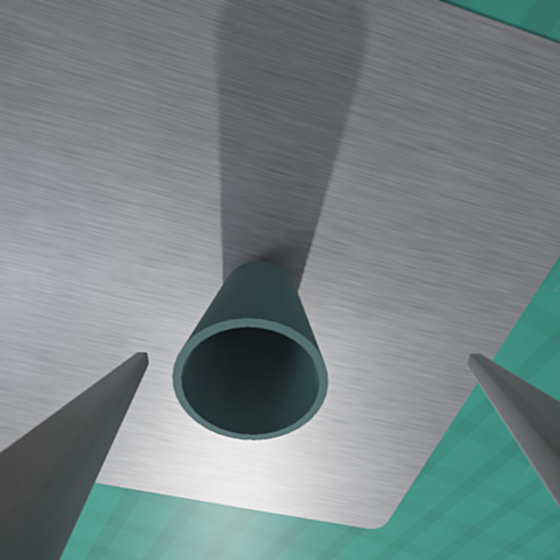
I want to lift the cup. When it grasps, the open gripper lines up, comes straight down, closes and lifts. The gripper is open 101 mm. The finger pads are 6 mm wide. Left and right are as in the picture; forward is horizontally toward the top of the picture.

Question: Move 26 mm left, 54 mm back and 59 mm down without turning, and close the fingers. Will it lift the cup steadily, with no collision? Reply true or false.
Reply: false

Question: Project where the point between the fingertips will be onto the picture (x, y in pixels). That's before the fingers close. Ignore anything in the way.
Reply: (246, 371)
